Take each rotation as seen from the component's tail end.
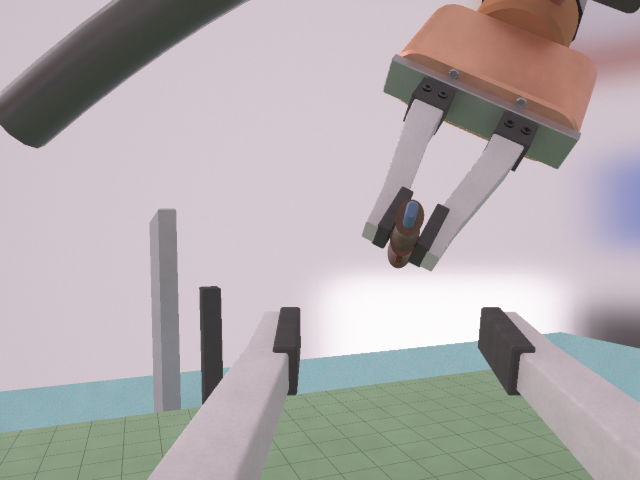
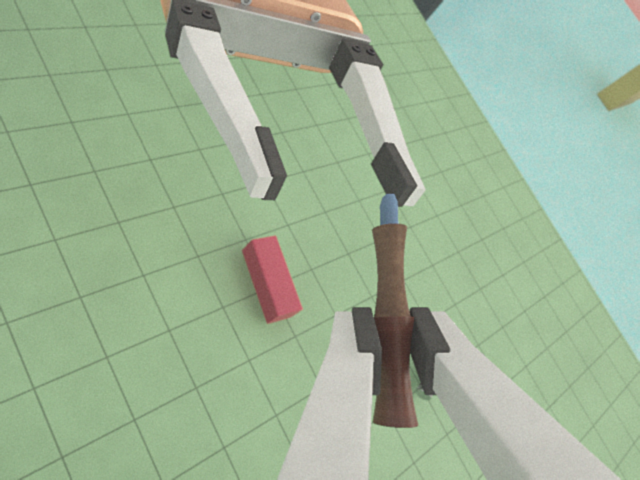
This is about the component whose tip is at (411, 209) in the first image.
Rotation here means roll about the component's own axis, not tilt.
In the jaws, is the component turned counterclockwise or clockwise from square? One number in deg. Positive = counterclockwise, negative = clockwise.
-13
